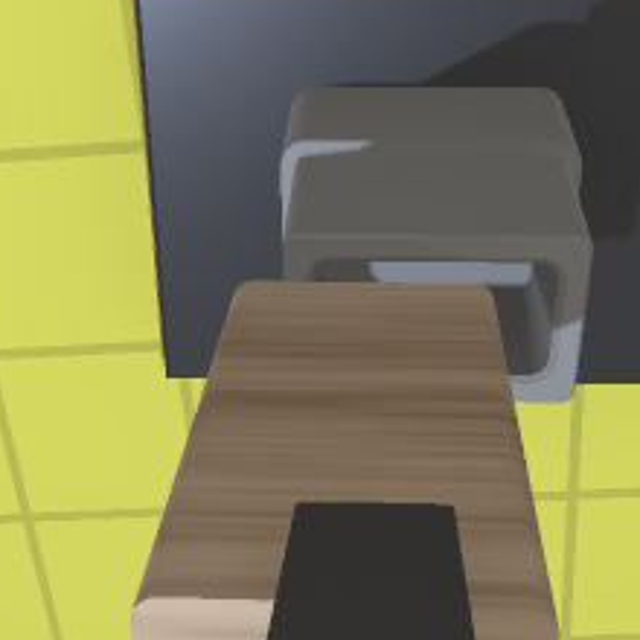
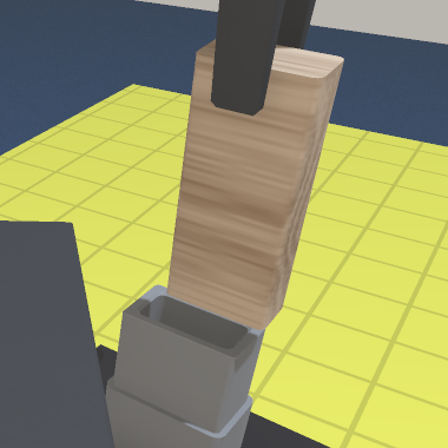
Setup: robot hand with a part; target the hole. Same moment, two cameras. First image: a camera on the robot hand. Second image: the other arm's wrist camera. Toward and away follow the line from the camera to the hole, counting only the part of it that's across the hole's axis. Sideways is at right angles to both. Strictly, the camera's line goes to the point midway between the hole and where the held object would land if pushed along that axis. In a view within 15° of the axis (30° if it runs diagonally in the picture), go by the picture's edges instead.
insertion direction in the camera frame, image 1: [0.06, -0.61, 0.79]
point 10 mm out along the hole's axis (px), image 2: [198, 291]
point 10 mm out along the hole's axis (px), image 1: [434, 357]
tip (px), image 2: [223, 298]
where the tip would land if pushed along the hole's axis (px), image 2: [215, 333]
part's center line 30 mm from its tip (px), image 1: [355, 447]
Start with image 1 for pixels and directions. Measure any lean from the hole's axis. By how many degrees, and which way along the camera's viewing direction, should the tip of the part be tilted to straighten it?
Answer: 6° toward the camera
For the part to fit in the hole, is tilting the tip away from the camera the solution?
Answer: No
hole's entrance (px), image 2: [193, 318]
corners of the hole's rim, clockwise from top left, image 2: [137, 311], [161, 291], [251, 326], [229, 348]
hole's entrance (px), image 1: [432, 322]
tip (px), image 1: [361, 344]
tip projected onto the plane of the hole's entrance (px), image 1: [363, 300]
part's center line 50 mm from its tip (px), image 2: [251, 145]
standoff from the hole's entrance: 12.6 mm
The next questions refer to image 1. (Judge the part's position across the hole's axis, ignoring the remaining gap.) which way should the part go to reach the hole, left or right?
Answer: right
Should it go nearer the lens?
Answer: No
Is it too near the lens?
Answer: Yes
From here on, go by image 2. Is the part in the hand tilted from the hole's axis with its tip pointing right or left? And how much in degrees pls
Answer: right, 2 degrees
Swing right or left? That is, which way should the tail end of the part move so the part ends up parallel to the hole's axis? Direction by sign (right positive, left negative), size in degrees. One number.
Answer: 2
